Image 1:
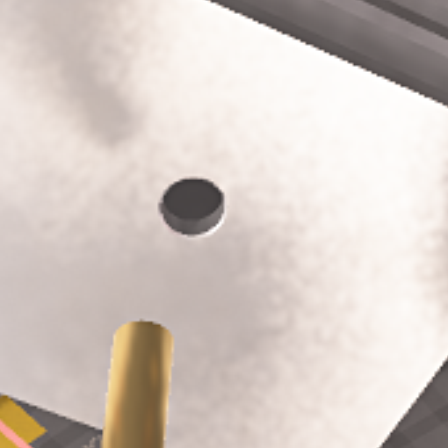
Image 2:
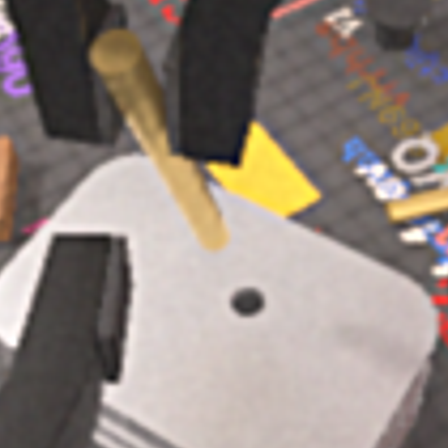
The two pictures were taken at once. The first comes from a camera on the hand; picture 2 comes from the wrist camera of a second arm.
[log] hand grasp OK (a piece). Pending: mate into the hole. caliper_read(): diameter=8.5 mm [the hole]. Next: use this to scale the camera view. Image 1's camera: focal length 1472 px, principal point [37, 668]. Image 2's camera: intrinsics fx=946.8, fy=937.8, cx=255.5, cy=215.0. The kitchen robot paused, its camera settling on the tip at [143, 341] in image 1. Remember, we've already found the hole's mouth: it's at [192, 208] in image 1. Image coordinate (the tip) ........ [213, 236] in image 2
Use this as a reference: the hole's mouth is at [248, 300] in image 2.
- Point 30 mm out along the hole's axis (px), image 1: [192, 342]
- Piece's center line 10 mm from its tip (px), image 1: [136, 407]
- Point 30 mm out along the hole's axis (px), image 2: [240, 232]
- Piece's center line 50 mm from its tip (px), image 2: [161, 136]
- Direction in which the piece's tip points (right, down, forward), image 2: [0.14, 0.36, 0.92]
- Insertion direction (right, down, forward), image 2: [0.05, 0.57, 0.82]
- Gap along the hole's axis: 28.7 mm
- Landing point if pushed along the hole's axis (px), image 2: [223, 301]
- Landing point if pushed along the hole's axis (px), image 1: [148, 214]
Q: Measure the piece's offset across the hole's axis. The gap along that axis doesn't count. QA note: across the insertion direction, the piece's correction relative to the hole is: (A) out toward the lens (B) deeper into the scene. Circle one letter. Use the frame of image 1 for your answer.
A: A
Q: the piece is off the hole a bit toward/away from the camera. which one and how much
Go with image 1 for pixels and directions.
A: away, 0.8 mm
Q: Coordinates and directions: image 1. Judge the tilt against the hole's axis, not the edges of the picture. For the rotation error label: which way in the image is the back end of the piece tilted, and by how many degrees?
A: Left, 3°
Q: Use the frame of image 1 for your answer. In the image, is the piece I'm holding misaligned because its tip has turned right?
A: Yes
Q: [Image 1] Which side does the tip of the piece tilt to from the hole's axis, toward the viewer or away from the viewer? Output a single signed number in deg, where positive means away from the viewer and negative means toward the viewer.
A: -14
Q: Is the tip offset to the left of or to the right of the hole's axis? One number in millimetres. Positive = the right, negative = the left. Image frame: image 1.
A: -5.8
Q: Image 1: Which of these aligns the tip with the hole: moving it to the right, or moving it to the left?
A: Right
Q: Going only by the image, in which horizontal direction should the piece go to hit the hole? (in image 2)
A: Rightward
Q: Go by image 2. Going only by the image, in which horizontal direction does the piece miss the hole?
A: Leftward
